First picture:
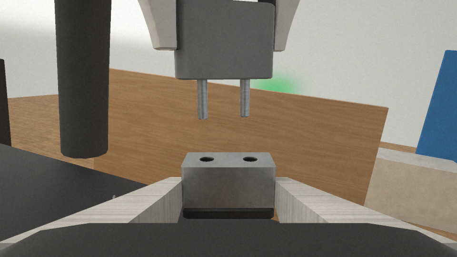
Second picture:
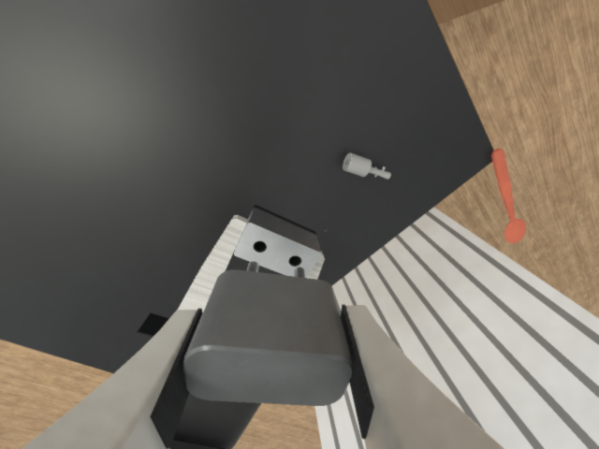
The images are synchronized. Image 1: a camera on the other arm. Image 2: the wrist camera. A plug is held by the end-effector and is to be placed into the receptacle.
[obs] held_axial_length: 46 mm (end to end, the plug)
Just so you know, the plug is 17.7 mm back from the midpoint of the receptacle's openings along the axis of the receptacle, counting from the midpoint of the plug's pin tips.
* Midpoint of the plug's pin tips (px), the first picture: [224, 117]
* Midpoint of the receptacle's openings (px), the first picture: [228, 159]
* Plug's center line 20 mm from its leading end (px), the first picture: [224, 71]
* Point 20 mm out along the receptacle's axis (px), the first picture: [228, 114]
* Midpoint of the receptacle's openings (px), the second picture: [277, 254]
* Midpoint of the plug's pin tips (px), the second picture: [276, 267]
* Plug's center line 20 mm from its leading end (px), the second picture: [274, 302]
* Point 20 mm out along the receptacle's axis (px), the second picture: [276, 280]
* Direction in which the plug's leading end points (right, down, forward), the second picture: [-0.05, -0.43, 0.90]
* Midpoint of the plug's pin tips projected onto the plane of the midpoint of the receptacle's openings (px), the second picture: [278, 245]
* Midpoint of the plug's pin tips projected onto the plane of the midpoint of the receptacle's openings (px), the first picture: [224, 156]
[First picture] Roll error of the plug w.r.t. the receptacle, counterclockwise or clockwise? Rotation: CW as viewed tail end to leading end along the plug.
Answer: Counterclockwise
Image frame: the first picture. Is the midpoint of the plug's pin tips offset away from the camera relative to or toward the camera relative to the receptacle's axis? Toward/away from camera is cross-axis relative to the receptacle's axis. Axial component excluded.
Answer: Away
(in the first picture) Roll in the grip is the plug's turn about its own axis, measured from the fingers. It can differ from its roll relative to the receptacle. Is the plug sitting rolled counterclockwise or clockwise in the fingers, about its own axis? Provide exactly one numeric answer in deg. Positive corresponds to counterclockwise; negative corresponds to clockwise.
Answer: -10
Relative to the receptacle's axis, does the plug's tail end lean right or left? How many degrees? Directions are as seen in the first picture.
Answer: 0°
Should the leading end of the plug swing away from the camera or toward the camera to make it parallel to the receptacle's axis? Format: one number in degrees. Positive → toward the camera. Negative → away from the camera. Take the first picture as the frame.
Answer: 0
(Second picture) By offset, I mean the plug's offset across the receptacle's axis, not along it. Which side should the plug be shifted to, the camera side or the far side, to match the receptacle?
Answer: The far side, 4.6 mm.
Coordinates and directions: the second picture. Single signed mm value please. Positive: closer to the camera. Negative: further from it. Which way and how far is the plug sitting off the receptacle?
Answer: 4.6
